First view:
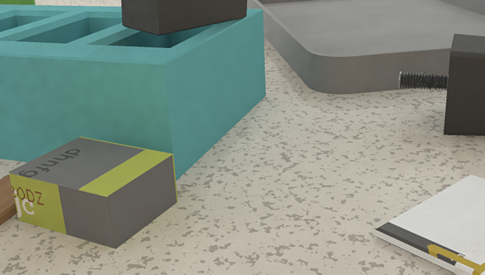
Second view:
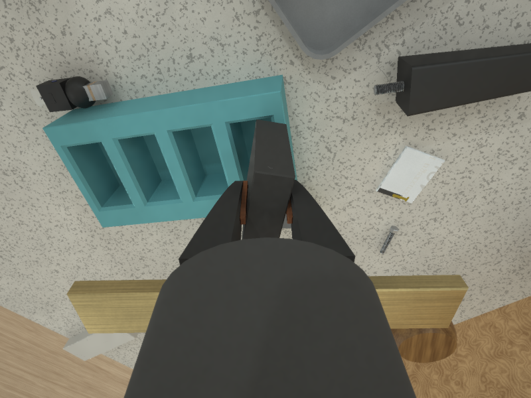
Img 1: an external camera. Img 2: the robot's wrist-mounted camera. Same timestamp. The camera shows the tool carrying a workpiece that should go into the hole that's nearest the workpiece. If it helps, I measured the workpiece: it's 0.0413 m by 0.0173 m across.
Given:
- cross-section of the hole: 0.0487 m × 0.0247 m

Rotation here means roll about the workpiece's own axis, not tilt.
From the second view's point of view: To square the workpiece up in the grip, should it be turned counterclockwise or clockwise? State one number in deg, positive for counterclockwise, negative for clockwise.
11
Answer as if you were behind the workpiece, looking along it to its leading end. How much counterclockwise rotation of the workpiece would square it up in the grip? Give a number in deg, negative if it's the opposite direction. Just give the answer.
11
